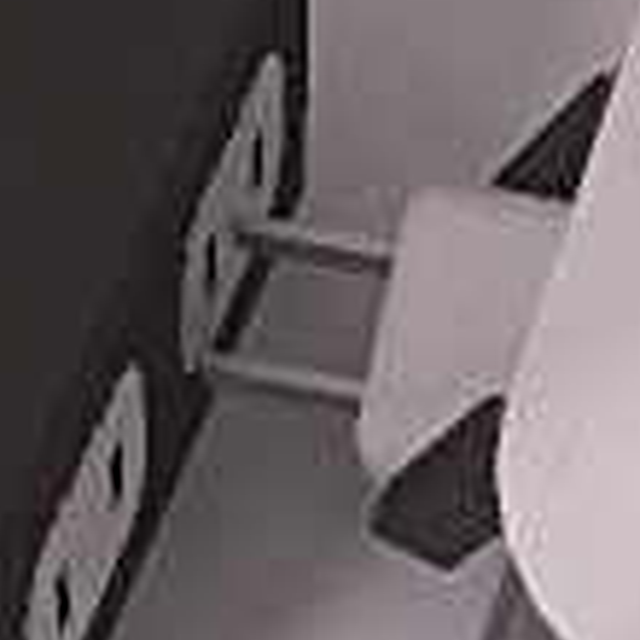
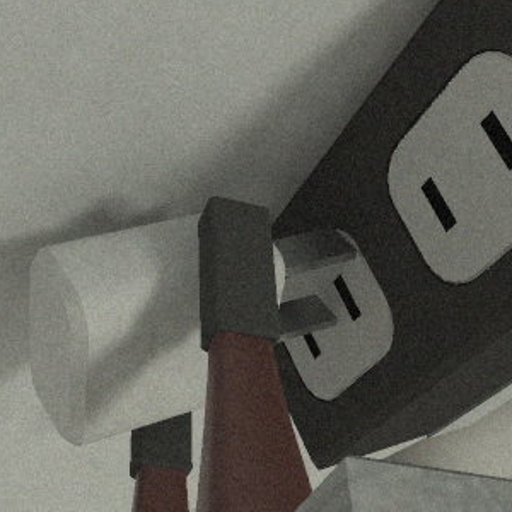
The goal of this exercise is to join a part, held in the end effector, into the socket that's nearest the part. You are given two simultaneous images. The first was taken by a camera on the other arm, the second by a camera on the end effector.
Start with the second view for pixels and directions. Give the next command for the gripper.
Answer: Tilt the part's back end 3 degrees toward the top of the picture and 3 degrees toward the viewer, pivoting on its tip. Turn it 23 degrees clockwise, as seen from its back end. Move the part 5.9 mm toward the bottom of the picture and 5.1 mm away from the viewer. Then guide it straight in.
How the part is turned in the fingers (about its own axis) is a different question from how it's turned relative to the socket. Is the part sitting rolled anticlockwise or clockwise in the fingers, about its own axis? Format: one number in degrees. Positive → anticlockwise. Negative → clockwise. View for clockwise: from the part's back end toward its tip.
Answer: +16
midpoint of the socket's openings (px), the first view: (235, 212)
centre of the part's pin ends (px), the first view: (215, 298)
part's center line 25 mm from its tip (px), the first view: (497, 352)
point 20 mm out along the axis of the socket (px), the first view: (455, 268)
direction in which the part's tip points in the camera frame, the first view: [-0.97, -0.19, 0.13]
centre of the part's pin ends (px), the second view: (336, 276)
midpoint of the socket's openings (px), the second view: (327, 318)
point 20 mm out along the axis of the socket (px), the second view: (218, 343)
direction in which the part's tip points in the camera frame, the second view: [0.88, -0.24, 0.42]
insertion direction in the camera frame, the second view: [0.87, -0.19, 0.46]
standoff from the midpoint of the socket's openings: 0.6 mm
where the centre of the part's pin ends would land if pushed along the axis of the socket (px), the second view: (338, 275)
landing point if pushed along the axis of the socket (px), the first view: (209, 297)
